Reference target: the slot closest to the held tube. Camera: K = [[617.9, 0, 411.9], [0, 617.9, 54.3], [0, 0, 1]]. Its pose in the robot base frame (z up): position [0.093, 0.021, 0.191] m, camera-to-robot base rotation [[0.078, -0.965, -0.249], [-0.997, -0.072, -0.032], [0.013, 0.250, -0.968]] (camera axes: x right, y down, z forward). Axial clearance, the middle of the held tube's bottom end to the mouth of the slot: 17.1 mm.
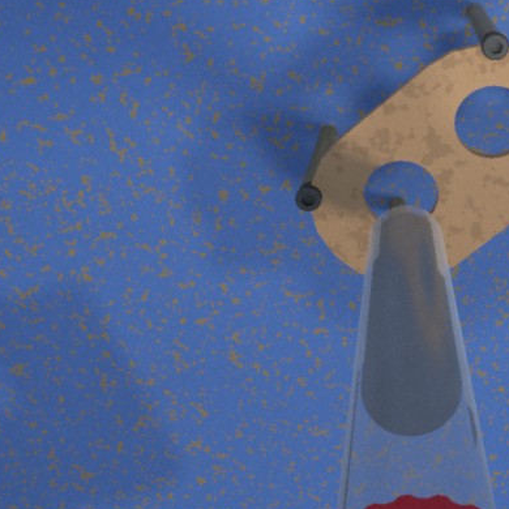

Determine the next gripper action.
Tilt the held tube's tail end 9.6° farther from the camera, pivoting on its leading end. Shift the held tube 1 mm left. Then push it straight in.

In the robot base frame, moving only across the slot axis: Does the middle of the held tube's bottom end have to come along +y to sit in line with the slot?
Yes

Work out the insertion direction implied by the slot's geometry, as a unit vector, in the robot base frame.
[0.00, 0.00, -1.00]

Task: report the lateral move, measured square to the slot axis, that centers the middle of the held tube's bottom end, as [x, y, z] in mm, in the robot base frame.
[0.4, 1.0, 0.0]

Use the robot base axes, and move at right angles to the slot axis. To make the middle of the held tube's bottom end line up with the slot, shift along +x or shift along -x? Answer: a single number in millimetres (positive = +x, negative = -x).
0

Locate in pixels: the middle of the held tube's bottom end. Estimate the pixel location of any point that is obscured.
(405, 239)

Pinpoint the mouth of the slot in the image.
(401, 195)

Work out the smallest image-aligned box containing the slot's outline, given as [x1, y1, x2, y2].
[363, 160, 438, 228]

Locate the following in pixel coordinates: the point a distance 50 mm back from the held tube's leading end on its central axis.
(412, 409)

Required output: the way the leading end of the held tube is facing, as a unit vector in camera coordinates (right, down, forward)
[-0.02, -0.09, 1.00]

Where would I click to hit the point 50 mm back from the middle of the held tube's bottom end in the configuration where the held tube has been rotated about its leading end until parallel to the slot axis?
(407, 474)

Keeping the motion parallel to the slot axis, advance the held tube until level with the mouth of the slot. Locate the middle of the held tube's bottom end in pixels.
(405, 197)

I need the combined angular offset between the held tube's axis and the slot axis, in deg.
9.6°
